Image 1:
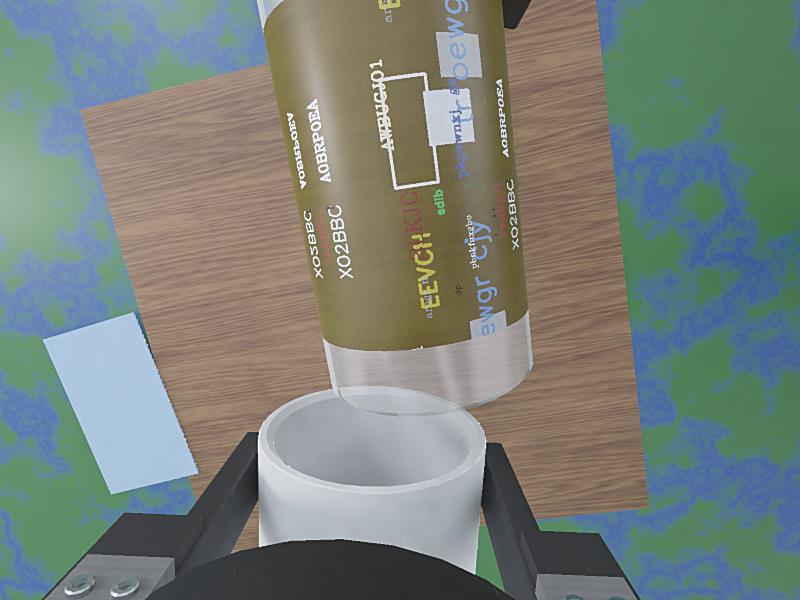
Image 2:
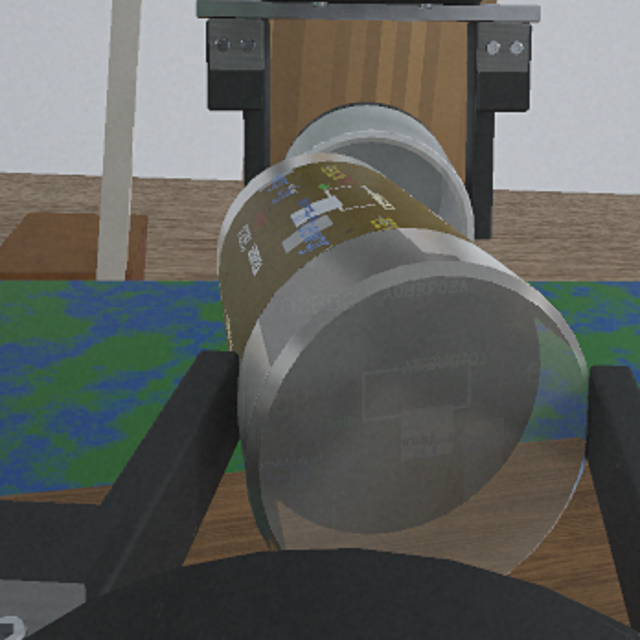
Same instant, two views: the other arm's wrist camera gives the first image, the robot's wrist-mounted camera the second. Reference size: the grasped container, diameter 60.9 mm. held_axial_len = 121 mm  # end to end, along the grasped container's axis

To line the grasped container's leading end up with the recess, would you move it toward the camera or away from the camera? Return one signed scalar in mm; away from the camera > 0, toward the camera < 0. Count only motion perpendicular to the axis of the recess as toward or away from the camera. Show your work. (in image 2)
Image 2: leading end at (317, 248), recess at (370, 233)
Image 1: leading end at (431, 371), recess at (374, 425)
Let g be the gap along the axis, d the offset away from image 2's camera, and s the offset to the right in image 2
s ≈ -17.0 mm
In image 2 it looks 2.8 mm out along the axis: 0.3 g + 0.95 d + 0.1 s = 2.8
In image 1 it looks 16.7 mm out along the axis: 0.9 g + 0.44 d + 0.02 s = 16.7
Solving: g = 19.7 mm, d = -1.5 mm
So: +1.5
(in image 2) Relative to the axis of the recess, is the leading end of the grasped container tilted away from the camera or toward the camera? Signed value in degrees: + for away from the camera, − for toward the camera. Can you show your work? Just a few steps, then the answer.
Leading end at (317, 248)
50 mm back along its center line: (349, 302)
If it were straight, that would be at (310, 314)
The difference has a component of 9.6 px toward the camera
At about 3.83 px/mm, that's 9.6 / 3.83 = 2.5 mm
Its tail end leans asin(2.5 / 50) = 3° that way, so its leading end points away from the camera
So: +3
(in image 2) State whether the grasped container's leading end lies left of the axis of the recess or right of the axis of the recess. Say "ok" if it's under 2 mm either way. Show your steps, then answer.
Leading end at (317, 248), recess at (370, 233)
Gap along the axis ≈ 19.6 mm
Pushed straight in, it lands at (319, 229)
Its miss has a component of 50.9 px left
Scale that way ≈ 2.99 px/mm
Offset = 50.9 / 2.99 = 17.0 mm
So: Left
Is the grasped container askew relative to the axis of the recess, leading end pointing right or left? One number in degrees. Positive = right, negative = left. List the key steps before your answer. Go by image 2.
Leading end at (317, 248)
50 mm back along its center line: (349, 302)
If it were straight, that would be at (310, 314)
The difference has a component of 38.5 px right
At about 4.04 px/mm, that's 38.5 / 4.04 = 9.5 mm
Its tail end leans asin(9.5 / 50) = 11° that way, so its leading end points left
So: -11
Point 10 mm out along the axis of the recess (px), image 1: (375, 396)
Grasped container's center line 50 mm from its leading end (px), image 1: (408, 207)
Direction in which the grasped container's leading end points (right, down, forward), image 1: [0.15, 0.97, 0.21]
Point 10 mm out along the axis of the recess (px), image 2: (371, 242)
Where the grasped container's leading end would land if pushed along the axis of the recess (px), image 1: (427, 430)
